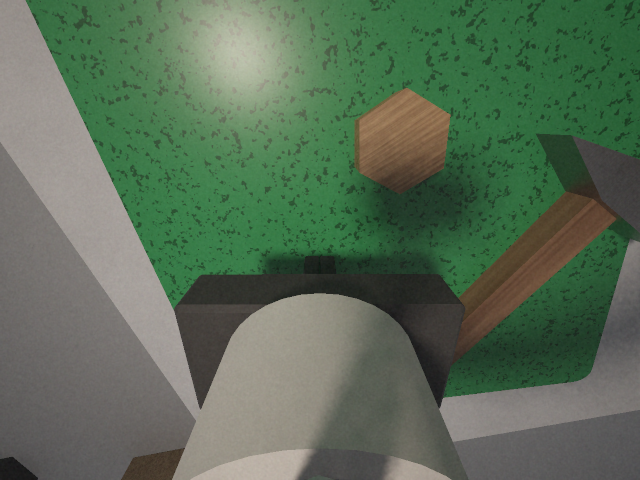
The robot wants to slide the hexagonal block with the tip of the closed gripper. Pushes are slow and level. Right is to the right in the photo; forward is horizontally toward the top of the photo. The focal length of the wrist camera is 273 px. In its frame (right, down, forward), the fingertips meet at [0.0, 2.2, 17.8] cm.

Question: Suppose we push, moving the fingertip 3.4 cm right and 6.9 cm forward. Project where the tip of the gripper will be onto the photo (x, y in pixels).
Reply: [381, 164]

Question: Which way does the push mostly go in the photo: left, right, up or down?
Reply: up

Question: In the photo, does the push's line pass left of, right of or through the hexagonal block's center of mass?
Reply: Through it

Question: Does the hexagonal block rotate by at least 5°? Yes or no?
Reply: No
